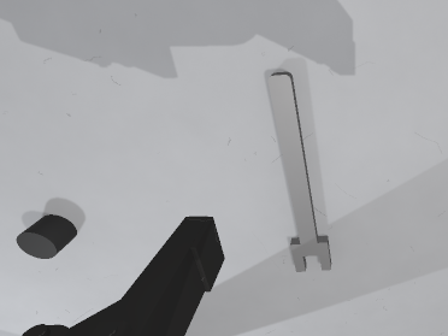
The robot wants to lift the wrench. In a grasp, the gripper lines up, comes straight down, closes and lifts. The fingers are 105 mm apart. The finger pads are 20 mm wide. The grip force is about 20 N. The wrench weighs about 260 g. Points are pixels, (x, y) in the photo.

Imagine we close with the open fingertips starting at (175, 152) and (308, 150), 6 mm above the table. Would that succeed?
Yes.
